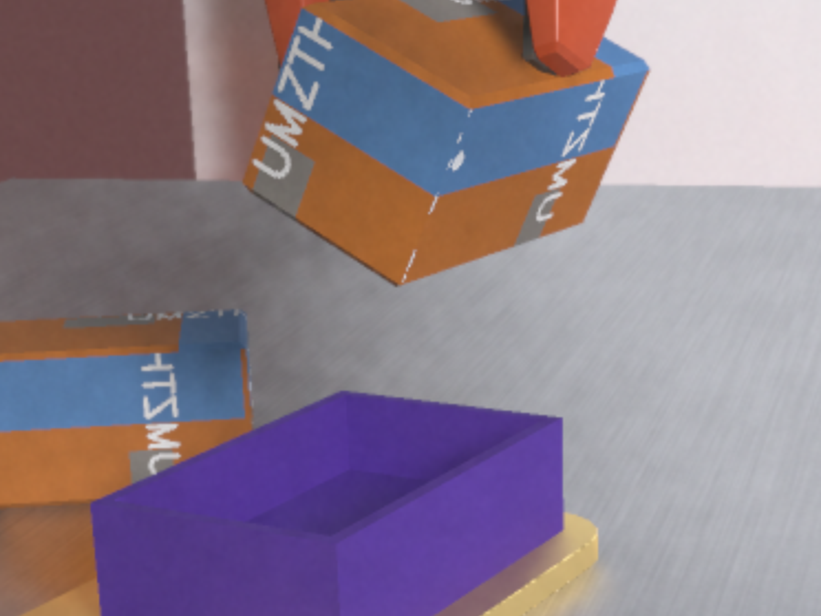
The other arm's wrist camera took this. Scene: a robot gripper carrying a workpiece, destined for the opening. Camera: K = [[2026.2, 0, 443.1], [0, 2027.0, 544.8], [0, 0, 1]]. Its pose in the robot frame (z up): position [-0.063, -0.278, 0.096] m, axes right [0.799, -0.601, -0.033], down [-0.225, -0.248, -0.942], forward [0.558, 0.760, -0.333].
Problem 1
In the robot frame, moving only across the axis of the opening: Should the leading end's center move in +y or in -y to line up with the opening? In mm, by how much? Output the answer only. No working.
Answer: +y, 4.7 mm
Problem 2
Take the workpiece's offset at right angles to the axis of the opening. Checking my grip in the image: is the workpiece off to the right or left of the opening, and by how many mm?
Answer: Right, 11.6 mm
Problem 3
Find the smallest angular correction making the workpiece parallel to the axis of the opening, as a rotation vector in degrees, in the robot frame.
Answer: [-24, -10, 0]
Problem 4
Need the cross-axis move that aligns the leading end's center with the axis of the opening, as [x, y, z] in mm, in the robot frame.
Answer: [-10.9, 4.7, 0.0]
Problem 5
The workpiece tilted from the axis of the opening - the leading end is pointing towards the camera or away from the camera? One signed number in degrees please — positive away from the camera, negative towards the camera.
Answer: +14
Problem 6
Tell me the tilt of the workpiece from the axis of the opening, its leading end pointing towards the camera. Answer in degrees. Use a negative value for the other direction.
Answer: -14
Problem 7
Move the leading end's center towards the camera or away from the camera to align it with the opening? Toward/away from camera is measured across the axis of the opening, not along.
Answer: Towards
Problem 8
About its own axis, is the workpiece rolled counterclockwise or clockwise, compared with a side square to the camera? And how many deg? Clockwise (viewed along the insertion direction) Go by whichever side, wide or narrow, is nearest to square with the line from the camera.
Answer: Clockwise, 26°
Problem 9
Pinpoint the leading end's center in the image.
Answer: [419, 210]
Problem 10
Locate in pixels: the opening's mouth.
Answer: [339, 457]
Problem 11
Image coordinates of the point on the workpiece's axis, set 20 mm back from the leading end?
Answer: [476, 65]
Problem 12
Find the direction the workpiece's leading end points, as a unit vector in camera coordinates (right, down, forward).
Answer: [-0.35, 0.79, 0.50]
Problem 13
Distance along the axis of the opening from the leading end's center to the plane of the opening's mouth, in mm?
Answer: 31.2 mm
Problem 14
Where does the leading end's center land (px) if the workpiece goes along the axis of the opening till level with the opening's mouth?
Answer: [428, 448]
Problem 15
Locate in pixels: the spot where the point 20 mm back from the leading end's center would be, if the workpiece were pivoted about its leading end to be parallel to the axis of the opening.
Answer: [413, 47]
